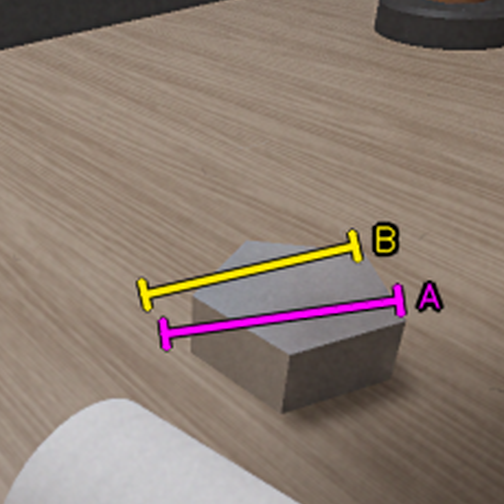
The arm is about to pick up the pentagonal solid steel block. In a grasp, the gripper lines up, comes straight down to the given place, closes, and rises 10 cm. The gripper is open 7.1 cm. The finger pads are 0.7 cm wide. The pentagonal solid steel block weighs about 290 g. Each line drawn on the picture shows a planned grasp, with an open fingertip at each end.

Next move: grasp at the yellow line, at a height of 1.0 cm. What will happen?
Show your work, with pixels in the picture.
Open fingertips: (144, 294) and (355, 246)
Way in: clear.
The fingers overlap it by 1.0 cm from their tips.
They only catch its edge, so the first finger pushes it aside.
Answer: A finger catches its edge, and pushes it aside.
